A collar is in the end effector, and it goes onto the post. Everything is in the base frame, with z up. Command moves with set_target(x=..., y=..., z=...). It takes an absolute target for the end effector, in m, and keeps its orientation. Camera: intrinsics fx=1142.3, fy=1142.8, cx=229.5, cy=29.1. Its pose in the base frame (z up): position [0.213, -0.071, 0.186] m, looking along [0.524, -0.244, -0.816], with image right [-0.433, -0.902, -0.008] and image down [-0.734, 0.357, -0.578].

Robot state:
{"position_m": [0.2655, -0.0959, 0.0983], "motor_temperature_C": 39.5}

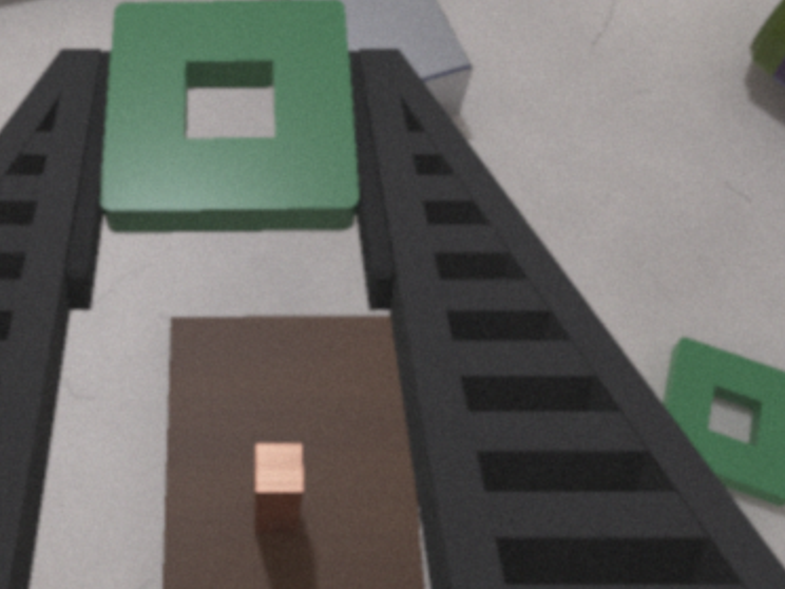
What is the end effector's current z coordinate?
0.0983

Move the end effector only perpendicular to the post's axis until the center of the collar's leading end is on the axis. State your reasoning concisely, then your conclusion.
Now at [0.2655, -0.0959, 0.0983]
Move by [-0.0114, -0.0010, 0.0000]
x: 0.2655 - 0.0114 = 0.2541
y: -0.0959 - 0.0010 = -0.0969
z: 0.0983 + 0.0000 = 0.0983
Answer: set_target(x=0.2541, y=-0.0969, z=0.0983)

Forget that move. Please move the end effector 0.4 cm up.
set_target(x=0.2655, y=-0.0959, z=0.1023)
